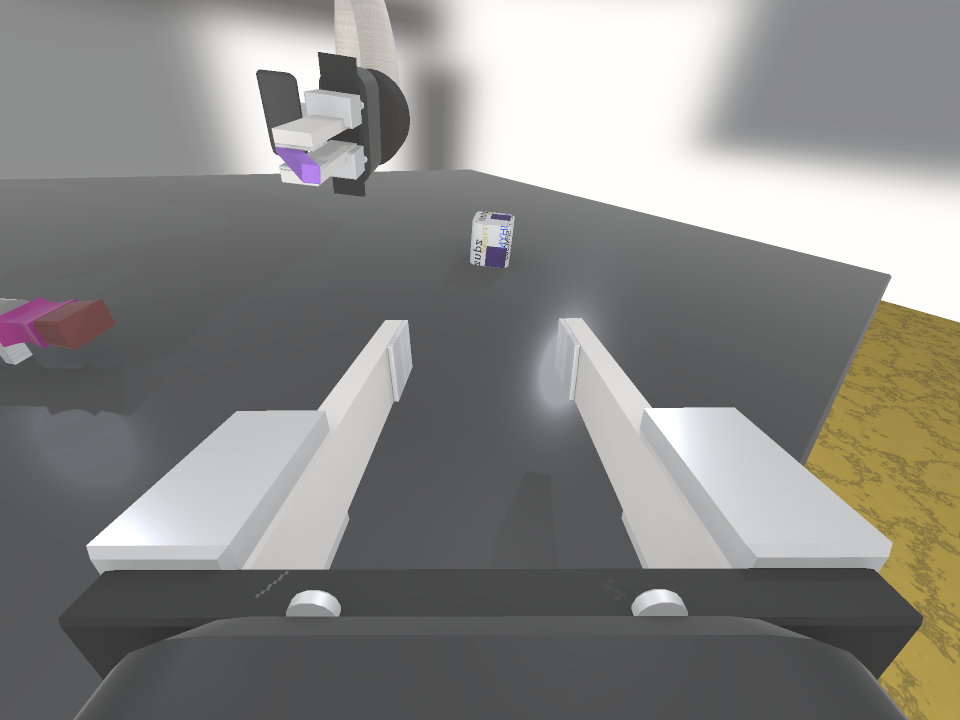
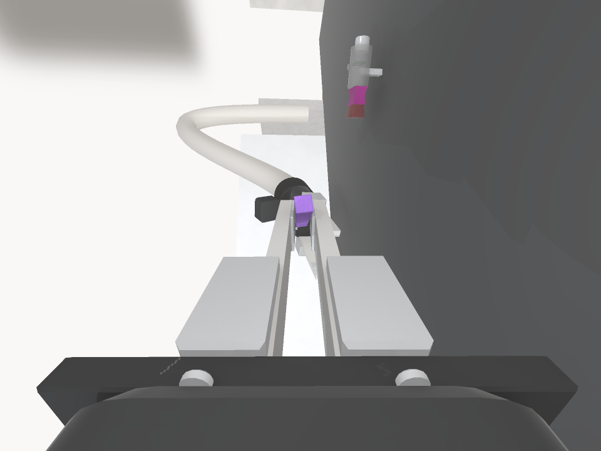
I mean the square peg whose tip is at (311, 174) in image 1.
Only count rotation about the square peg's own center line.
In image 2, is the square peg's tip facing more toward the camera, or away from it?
Away

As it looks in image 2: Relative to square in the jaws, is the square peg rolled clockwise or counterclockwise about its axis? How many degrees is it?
6.7 degrees counterclockwise

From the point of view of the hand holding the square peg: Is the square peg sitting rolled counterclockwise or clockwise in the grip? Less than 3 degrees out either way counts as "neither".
Counterclockwise
